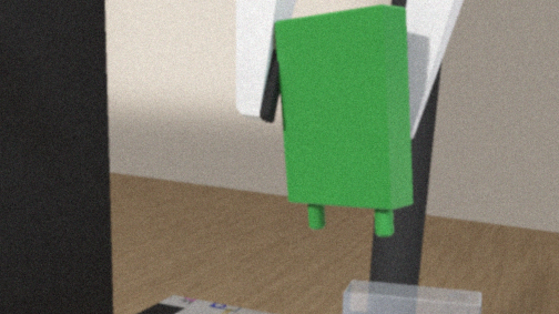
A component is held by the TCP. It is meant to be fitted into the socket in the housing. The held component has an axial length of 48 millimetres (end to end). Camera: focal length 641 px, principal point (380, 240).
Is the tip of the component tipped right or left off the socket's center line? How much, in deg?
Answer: 5.6° right

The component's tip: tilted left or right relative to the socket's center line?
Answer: Right

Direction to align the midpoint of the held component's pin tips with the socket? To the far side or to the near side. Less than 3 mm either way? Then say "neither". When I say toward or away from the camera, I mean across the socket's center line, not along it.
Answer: Near side

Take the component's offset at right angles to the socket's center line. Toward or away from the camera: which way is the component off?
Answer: Away from the camera

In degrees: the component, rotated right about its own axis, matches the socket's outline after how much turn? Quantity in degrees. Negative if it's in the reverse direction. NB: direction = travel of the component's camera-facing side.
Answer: 28.1

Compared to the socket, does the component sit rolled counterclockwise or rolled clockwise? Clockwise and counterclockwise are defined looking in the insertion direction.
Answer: Clockwise

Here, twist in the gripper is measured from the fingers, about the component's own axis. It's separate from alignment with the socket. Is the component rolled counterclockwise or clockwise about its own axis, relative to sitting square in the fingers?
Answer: Clockwise

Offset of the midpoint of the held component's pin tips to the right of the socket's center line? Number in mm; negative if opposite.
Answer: -15

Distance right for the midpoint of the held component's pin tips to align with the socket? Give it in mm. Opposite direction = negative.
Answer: 15

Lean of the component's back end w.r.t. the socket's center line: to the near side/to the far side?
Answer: Far side

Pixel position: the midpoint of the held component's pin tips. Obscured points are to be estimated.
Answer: (349, 231)

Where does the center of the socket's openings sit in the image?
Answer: (413, 291)

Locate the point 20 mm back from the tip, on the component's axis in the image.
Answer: (344, 144)

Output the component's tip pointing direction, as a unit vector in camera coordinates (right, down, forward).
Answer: [0.05, 0.98, 0.21]

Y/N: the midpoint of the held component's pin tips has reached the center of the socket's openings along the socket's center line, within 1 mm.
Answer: No

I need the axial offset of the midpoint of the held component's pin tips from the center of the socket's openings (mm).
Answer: 10

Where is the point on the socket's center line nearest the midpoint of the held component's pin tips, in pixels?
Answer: (416, 247)

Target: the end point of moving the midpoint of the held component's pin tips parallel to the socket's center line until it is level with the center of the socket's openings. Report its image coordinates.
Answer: (348, 272)
